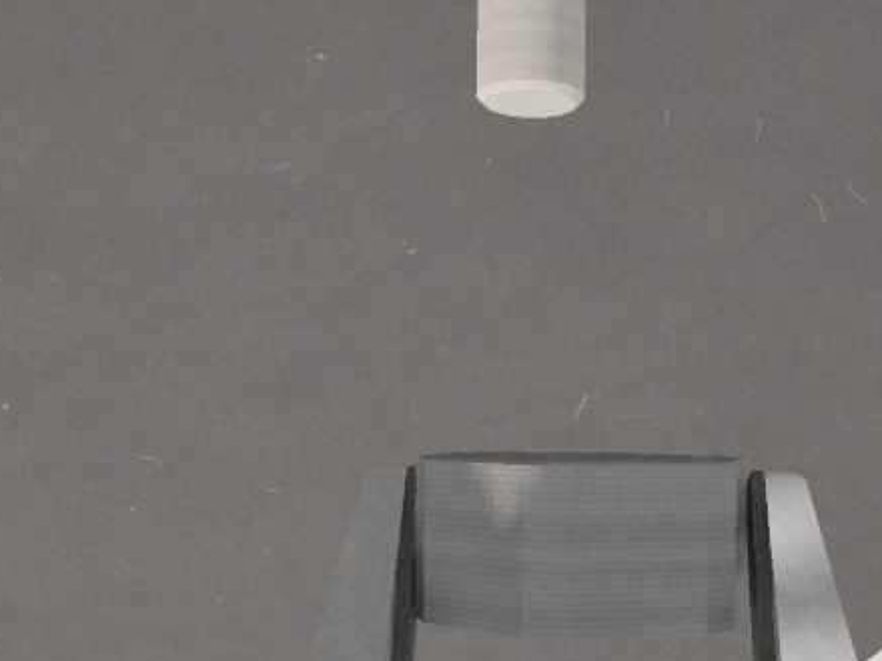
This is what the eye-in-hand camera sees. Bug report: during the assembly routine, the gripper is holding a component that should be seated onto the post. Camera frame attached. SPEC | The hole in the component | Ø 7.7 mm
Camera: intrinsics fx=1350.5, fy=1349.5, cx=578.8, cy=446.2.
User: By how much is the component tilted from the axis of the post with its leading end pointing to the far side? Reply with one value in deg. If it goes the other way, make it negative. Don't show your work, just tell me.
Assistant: -4

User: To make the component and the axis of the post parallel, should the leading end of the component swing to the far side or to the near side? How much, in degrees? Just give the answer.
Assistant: 4° to the far side

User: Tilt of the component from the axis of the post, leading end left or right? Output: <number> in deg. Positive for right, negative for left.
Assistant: 0

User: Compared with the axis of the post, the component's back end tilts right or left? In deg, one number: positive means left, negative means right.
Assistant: 0

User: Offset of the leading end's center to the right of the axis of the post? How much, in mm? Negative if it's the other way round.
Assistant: 5

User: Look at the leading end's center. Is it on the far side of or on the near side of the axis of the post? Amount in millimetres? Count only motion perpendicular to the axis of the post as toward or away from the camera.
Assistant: 21 mm to the far side

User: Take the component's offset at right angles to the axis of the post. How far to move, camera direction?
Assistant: 21 mm toward the camera.
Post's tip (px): (530, 104)
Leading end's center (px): (586, 456)
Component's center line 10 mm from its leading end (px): (584, 576)
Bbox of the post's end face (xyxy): [484, 90, 576, 117]
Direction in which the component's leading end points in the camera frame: [0.01, -1.00, -0.02]
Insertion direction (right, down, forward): [0.01, -1.00, 0.04]

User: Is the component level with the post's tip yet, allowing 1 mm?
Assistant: No
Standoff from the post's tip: 23 mm
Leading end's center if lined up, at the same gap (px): (525, 445)
